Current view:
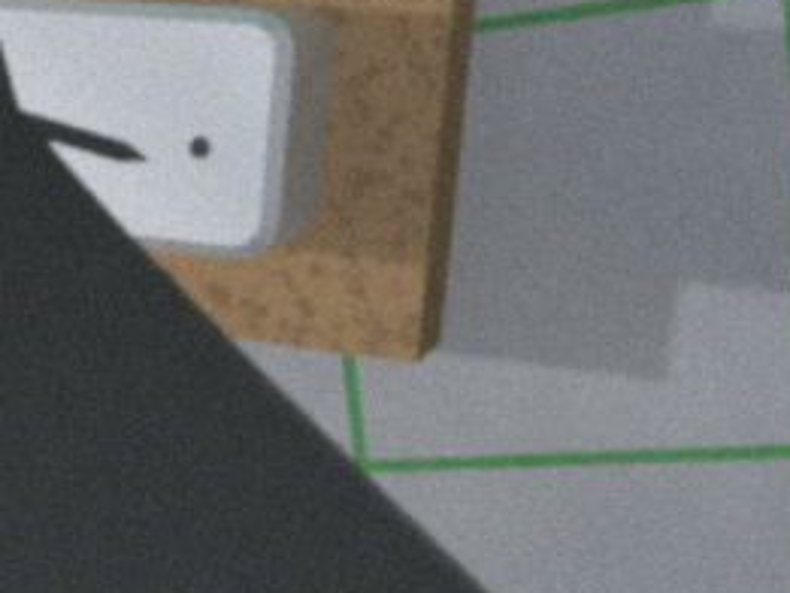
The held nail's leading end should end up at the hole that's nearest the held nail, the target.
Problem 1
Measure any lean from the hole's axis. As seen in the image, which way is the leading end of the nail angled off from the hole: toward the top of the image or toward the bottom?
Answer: bottom

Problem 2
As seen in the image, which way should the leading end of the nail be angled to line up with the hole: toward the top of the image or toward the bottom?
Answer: top

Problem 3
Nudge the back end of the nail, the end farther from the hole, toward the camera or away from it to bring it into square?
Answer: Toward the camera

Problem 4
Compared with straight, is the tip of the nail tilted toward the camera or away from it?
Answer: The tip is tilted 25° toward the camera.
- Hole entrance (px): (199, 147)
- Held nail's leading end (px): (146, 159)
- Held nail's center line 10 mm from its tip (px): (68, 135)
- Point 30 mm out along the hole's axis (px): (100, 171)
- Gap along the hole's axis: 15.8 mm
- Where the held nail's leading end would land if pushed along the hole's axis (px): (195, 147)
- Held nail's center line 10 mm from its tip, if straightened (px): (111, 167)
